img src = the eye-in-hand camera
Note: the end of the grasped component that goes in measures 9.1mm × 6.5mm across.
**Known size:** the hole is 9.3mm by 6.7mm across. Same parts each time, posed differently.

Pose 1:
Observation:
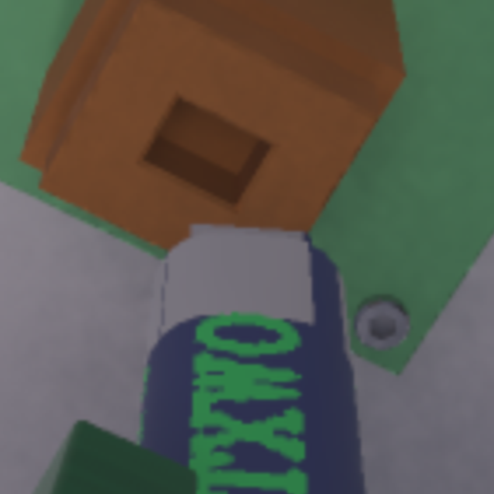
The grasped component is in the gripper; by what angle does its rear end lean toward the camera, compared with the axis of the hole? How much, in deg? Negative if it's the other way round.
0
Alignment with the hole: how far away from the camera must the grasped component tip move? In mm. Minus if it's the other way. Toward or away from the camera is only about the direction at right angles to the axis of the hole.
1
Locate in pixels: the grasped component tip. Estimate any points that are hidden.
(247, 264)
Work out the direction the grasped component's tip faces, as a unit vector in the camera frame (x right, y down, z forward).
[0.00, -0.42, 0.91]

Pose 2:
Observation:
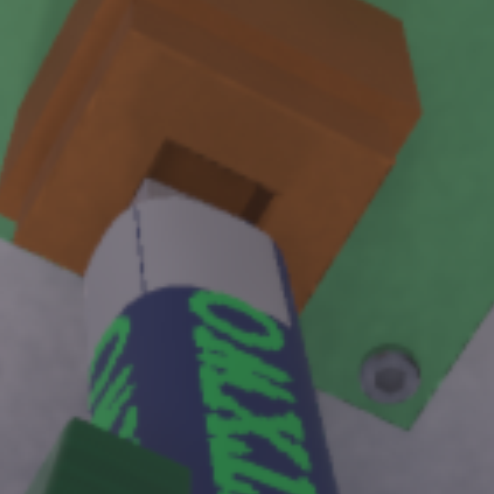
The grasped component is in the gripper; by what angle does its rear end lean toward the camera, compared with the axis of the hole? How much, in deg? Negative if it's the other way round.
-3
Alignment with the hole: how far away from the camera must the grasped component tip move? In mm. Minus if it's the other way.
-1
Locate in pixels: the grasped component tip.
(179, 232)
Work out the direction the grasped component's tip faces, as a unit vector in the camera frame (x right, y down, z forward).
[-0.10, -0.46, 0.88]

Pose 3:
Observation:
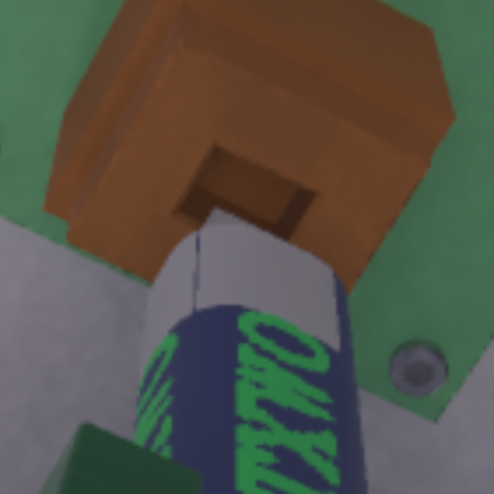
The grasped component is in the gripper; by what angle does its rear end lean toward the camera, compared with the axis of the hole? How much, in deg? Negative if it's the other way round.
0
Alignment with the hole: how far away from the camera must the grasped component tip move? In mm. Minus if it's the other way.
0
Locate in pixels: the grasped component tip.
(247, 264)
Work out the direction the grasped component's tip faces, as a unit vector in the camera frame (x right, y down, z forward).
[0.00, -0.42, 0.91]

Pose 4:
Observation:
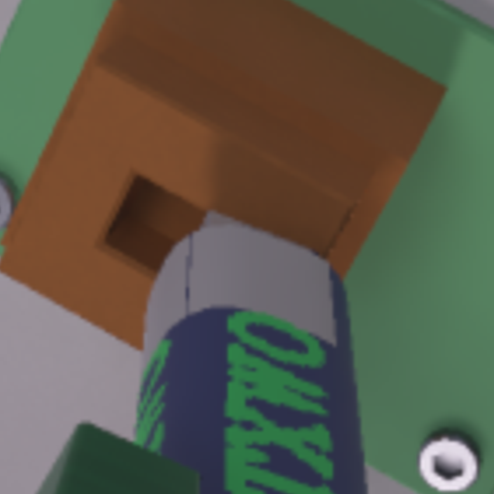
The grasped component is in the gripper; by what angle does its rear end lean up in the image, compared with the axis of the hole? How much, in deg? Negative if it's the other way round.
-6
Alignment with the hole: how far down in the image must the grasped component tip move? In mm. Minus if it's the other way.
-1
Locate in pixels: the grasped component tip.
(247, 264)
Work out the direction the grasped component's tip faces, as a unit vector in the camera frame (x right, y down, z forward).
[0.00, -0.42, 0.91]
